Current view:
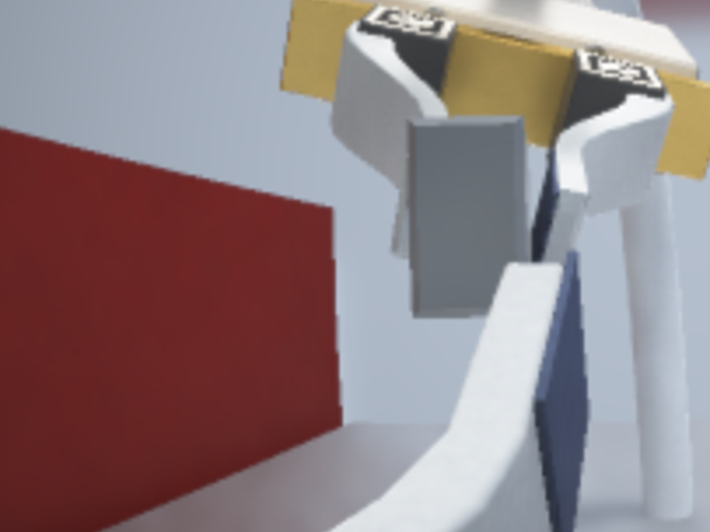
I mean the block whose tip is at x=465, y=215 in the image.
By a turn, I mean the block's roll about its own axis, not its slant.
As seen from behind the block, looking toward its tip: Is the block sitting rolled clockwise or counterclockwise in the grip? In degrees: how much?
Clockwise, 13°
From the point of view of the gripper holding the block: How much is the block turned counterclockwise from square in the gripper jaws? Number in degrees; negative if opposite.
-13
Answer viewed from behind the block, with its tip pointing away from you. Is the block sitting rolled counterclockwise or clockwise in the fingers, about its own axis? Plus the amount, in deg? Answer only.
Clockwise, 13°
